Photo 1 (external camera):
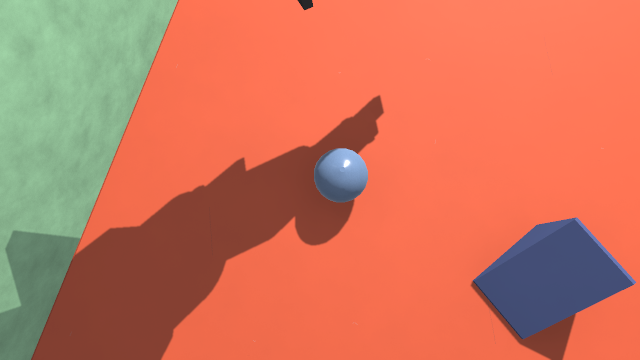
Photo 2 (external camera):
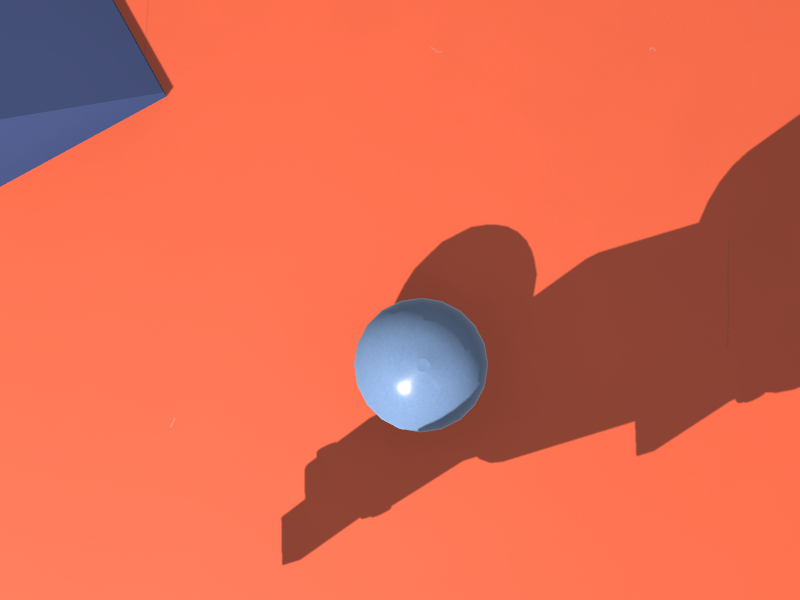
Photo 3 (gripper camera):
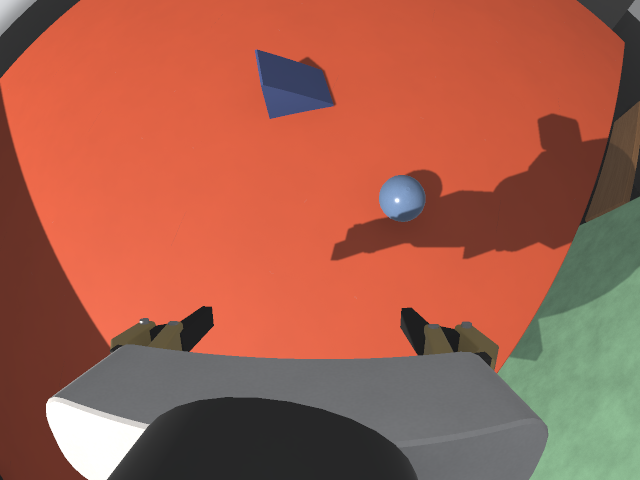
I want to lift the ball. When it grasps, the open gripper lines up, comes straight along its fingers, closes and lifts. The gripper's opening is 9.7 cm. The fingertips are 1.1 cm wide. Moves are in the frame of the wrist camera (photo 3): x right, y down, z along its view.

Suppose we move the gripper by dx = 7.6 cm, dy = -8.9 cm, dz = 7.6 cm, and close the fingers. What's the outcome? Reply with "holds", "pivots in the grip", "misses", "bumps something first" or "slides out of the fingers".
slides out of the fingers

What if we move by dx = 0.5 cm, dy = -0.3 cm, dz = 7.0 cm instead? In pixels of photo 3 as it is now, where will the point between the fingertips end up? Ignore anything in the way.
(317, 290)

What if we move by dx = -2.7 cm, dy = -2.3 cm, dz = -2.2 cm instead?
(240, 278)

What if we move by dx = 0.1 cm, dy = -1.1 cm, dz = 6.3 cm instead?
(310, 280)

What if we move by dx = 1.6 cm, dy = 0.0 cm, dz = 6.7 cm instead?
(332, 296)

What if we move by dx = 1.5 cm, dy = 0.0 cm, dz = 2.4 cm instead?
(333, 309)

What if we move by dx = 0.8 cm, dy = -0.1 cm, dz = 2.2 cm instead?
(320, 307)

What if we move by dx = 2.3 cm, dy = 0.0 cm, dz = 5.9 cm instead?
(342, 298)
